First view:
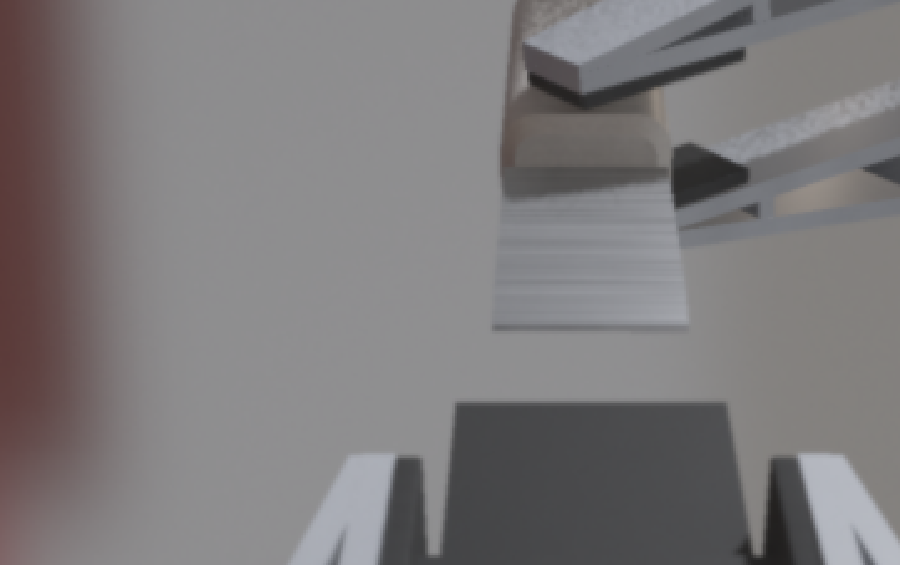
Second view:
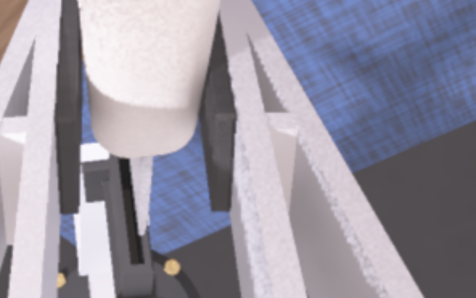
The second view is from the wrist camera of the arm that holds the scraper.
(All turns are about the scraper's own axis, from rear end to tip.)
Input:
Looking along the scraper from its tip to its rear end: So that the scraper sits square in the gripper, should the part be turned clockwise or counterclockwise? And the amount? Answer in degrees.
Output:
Counterclockwise, 5.6°
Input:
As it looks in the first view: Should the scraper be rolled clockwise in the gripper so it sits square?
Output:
No
